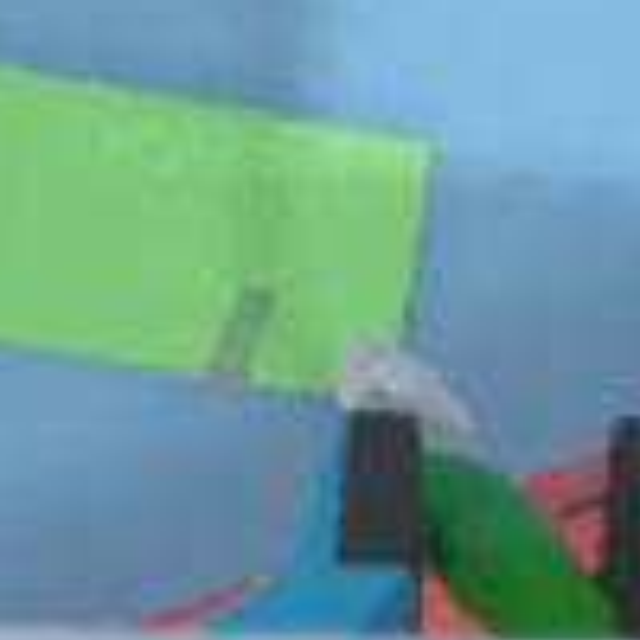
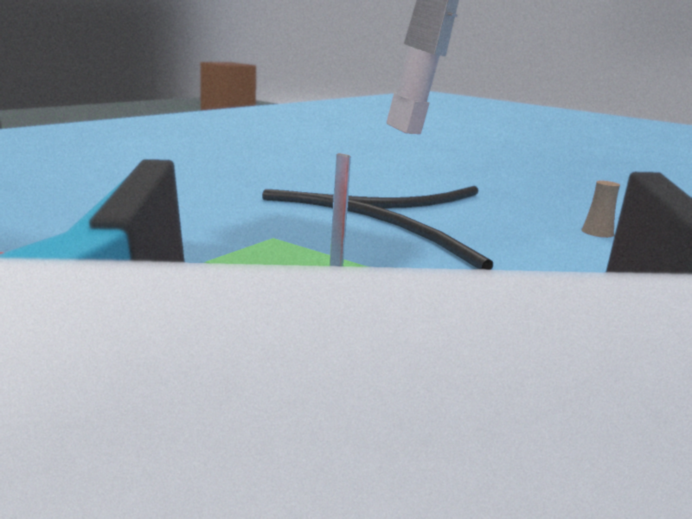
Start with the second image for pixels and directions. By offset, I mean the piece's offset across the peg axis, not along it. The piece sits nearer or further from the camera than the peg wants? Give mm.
Nearer, 4.6 mm.

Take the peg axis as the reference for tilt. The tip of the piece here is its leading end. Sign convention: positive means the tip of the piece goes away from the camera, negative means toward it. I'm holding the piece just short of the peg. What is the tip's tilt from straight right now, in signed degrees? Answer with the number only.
3

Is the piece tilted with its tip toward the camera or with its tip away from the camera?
It's tilted 3° with its tip away from the camera.

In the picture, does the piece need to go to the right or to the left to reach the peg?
It needs to go to the left.

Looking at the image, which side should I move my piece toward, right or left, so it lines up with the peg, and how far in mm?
Left, 18.8 mm

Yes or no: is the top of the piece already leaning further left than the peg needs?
no

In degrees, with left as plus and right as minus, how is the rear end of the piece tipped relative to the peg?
-9°

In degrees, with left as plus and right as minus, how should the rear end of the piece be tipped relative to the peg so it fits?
+9°
